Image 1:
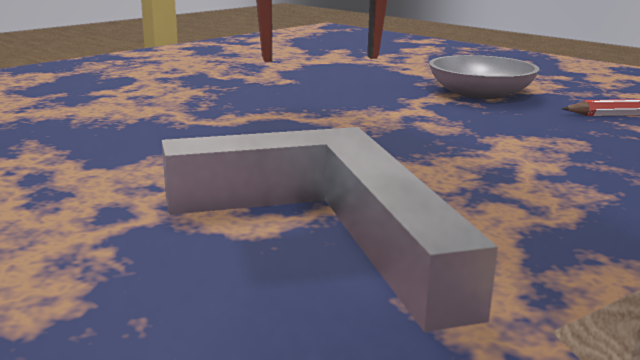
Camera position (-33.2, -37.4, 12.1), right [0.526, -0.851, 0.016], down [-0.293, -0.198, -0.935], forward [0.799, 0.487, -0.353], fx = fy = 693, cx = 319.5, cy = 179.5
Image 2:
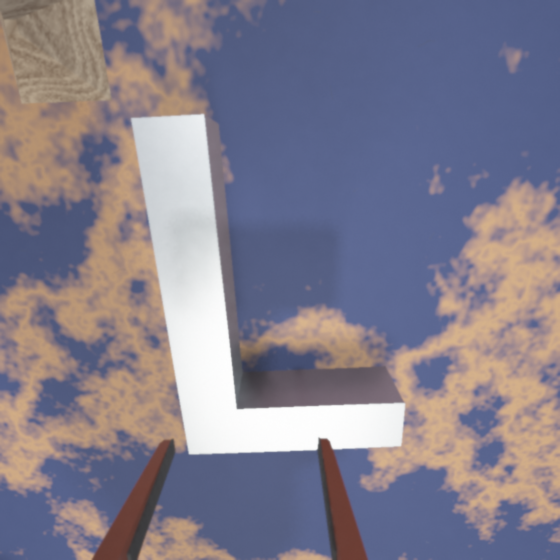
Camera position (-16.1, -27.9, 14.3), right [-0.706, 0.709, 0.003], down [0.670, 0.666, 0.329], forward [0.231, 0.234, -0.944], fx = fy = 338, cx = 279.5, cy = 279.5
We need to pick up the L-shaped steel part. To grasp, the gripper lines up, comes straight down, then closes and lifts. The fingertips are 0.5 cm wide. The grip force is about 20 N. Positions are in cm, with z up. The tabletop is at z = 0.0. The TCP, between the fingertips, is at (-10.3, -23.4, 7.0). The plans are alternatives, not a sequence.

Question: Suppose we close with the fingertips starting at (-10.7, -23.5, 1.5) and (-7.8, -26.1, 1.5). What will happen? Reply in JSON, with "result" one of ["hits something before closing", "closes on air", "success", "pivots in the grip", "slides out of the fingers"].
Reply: {"result": "success"}

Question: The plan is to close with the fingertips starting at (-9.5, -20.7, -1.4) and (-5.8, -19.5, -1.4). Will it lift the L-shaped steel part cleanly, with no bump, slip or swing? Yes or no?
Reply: No

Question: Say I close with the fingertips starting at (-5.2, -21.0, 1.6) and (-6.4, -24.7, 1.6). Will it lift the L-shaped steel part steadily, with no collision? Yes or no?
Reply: No

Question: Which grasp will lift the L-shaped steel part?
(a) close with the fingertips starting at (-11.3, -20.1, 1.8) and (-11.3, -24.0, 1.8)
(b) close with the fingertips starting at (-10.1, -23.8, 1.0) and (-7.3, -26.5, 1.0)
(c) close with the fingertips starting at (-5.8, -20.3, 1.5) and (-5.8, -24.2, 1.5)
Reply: (b)

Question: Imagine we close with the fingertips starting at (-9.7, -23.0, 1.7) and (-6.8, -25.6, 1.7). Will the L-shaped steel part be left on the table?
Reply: No.

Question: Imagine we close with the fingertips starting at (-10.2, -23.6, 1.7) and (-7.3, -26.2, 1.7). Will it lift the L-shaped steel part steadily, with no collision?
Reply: Yes
